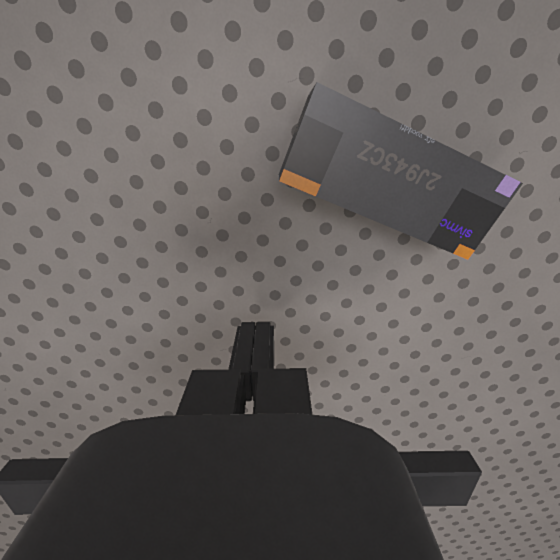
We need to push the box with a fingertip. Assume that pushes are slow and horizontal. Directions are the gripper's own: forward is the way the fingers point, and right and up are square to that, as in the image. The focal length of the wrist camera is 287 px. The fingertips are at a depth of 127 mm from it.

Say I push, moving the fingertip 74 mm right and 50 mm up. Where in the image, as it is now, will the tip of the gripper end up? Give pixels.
(451, 219)

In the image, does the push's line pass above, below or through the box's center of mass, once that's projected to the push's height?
Below it

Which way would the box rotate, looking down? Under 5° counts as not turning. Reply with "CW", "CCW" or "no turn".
CCW

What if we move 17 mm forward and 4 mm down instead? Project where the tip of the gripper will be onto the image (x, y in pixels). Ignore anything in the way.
(258, 320)
